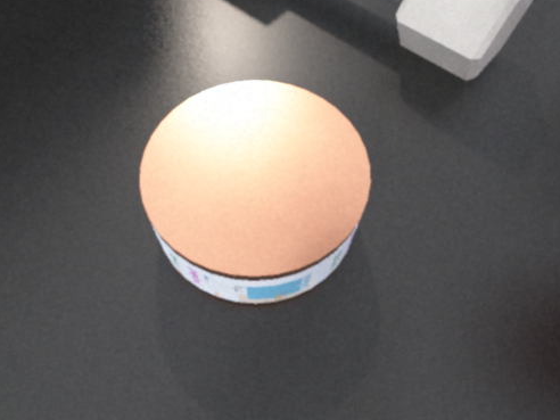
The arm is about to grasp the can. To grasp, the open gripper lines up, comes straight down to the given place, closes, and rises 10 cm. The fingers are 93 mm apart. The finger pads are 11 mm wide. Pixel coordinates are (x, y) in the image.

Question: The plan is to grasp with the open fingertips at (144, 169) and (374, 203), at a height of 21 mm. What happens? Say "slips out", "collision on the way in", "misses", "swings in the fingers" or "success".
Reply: success
